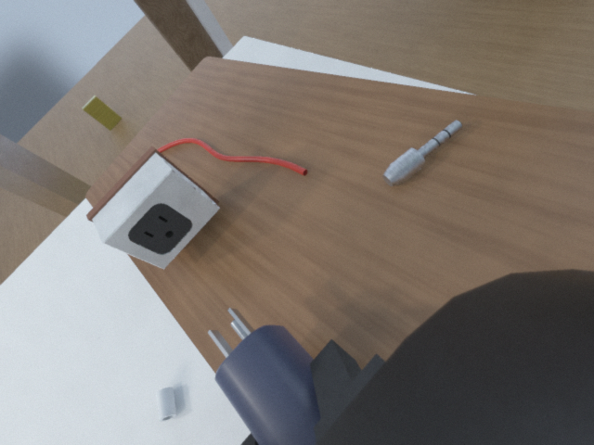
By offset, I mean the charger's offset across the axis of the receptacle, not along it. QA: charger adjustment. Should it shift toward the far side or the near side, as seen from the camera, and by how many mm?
Far side, 1.9 mm
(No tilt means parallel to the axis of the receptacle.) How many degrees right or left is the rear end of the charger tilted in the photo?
3° right.
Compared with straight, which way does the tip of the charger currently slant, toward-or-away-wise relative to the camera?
Toward the camera
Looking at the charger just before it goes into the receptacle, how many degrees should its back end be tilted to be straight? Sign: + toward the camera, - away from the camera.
+10°
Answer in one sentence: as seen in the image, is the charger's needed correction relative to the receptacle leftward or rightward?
Its needed correction is leftward.
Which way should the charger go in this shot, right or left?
It should go left.
